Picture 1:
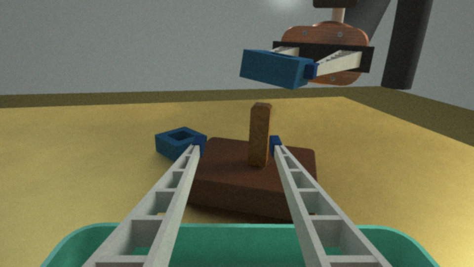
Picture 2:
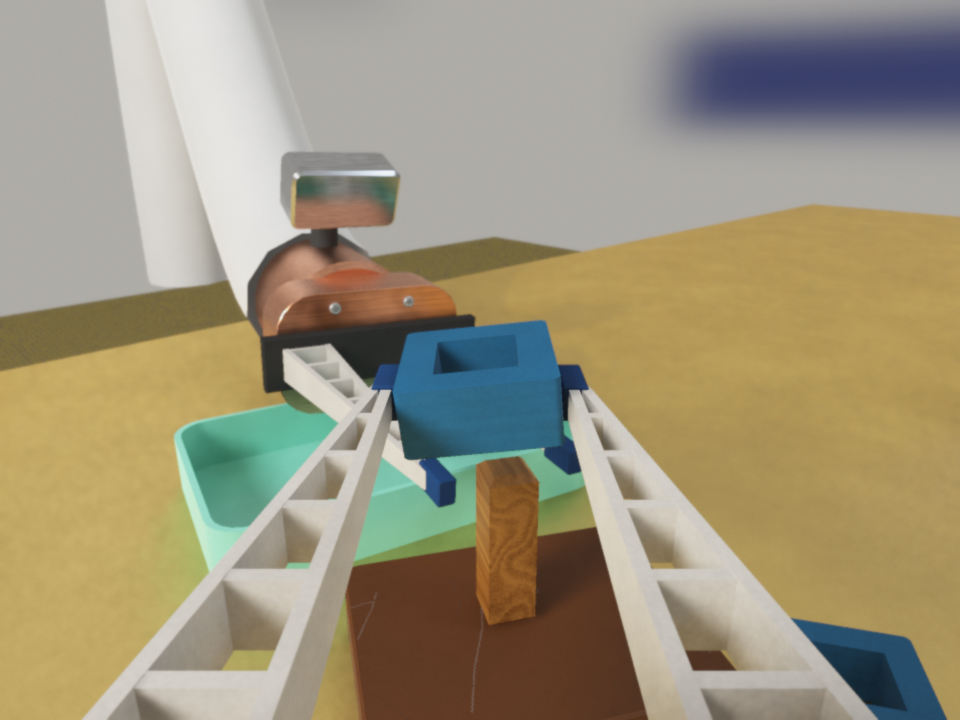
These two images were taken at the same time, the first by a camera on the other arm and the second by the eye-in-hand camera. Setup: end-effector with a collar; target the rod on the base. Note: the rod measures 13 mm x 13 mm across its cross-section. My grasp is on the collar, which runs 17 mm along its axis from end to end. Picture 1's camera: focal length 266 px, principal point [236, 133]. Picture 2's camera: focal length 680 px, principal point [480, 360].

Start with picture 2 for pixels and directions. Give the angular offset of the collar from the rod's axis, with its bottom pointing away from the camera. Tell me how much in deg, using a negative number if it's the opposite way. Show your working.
If it were straight, the collar would be seen about 66° from end-on
It's seen about 62° from end-on
Its rear end leans 66 - 62 = 4° closer to the camera, so its bottom points farther from the camera
So: 4

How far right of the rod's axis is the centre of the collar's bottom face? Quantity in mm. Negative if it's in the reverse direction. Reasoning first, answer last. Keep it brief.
Bottom at [483, 415], rod at [507, 465]
Gap along the axis ≈ 15.9 mm
Pushed straight on, it lands at [483, 473]
Its miss has a component of 23.5 px left
Scale that way ≈ 3.95 px/mm
Offset = 23.5 / 3.95 = 5.9 mm
So: -5.9

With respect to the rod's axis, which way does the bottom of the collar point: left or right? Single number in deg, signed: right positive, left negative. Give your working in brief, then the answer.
Bottom at [483, 415]
10 mm back along its center line: [479, 378]
If it were straight, that would be at [483, 377]
The difference has a component of 4.4 px left
At about 4.21 px/mm, that's 4.4 / 4.21 = 1.0 mm
Its rear end leans asin(1.0 / 10) = 6° that way, so its bottom points right
So: 6

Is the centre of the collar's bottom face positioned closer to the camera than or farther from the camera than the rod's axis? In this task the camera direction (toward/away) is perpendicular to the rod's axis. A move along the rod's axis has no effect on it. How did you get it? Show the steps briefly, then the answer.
Picture 2: bottom at [483, 415], rod at [507, 465]
Picture 1: bottom at [274, 80], rod at [262, 104]
Let g be the gap along the axis, d the offset away from picture 2's camera, and s the offset to the right in picture 2
s ≈ -5.9 mm
In picture 2 it looks 11.9 mm out along the axis: 0.88 g + 0.48 d + 0.01 s = 11.9
In picture 1 it looks 15.7 mm out along the axis: 0.97 g - 0.24 d + 0.1 s = 15.7
Solving: g = 15.8 mm, d = -4.0 mm
So: closer

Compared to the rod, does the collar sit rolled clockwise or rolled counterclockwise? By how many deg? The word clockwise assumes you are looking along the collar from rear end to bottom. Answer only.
15 deg clockwise

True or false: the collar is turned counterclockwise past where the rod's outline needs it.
False
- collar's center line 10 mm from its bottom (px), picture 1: [277, 65]
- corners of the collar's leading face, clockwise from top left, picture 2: [416, 390], [549, 377], [565, 446], [403, 461]
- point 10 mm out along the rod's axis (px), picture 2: [507, 430]
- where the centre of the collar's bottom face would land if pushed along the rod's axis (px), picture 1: [272, 104]

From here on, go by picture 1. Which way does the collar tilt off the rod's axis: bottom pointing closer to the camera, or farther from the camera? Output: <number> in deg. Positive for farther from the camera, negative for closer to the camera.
-1

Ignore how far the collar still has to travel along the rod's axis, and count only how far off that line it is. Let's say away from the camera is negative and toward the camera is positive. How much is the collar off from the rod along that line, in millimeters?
-1.6 mm

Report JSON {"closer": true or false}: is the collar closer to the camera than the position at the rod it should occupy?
{"closer": false}
